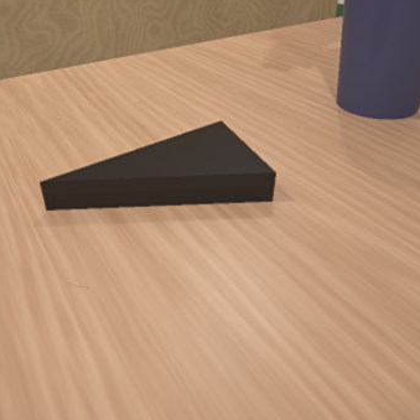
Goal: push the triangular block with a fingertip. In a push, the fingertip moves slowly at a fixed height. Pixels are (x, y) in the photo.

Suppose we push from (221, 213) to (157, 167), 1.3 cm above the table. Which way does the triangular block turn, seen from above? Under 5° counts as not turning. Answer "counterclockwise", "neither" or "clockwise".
clockwise

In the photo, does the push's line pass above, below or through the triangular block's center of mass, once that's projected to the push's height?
Below it

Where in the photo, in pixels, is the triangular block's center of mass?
(182, 169)

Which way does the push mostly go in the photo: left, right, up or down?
left
